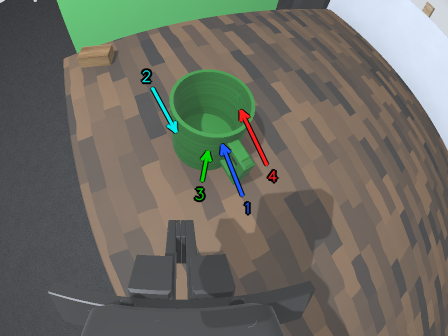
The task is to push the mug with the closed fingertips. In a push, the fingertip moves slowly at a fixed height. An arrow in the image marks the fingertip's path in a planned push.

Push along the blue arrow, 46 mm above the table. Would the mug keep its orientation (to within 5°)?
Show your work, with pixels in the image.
The push goes from (242, 195) to (222, 145).
In the image, it goes mostly up.
The center of mass is at (210, 129). Projected to the push's height, it's at (212, 122).
The push's line passes through the center of mass.
Pushing up, through the center of mass, slides it with almost no turn.
Answer: Yes
